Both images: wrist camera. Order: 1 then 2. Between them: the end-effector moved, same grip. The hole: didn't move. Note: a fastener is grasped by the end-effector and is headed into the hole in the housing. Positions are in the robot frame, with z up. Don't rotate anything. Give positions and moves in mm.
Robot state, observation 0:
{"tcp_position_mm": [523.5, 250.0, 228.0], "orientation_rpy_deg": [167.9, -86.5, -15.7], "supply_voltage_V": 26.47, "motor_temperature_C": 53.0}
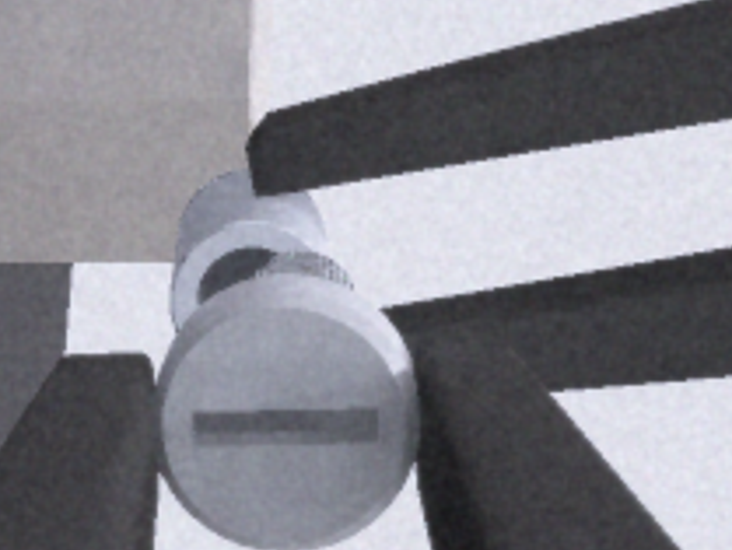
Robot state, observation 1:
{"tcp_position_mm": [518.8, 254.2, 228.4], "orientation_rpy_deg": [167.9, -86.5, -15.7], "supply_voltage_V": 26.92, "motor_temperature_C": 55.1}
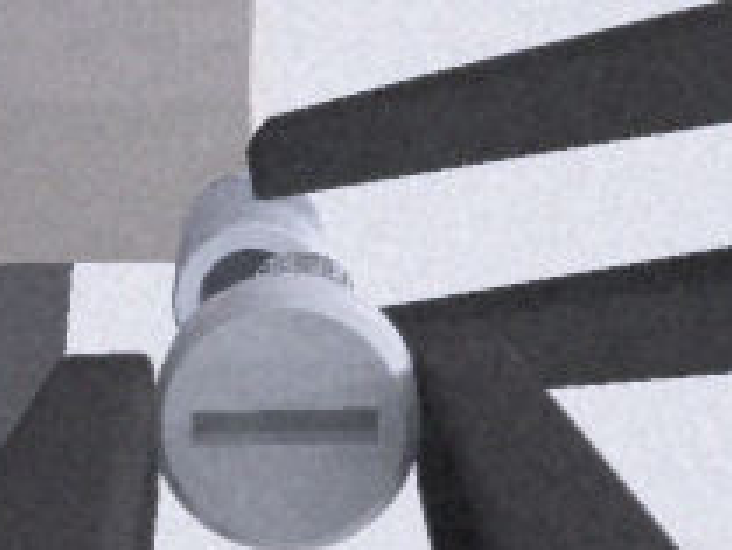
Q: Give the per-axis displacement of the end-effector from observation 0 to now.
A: [-4.7, 4.2, 0.4]

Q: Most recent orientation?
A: [167.9, -86.5, -15.7]
